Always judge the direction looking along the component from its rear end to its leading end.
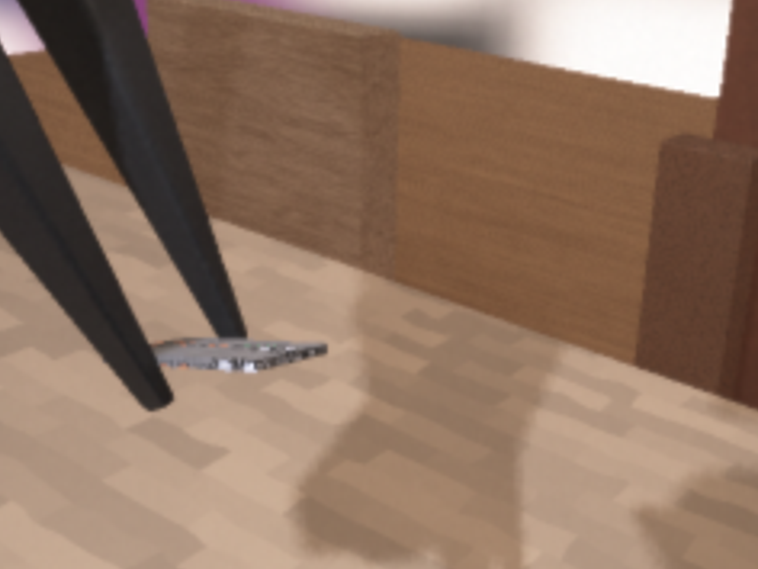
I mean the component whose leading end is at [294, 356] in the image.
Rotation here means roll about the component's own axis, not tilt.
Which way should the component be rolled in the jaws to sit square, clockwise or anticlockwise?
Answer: Clockwise

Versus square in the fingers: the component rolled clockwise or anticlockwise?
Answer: Anticlockwise
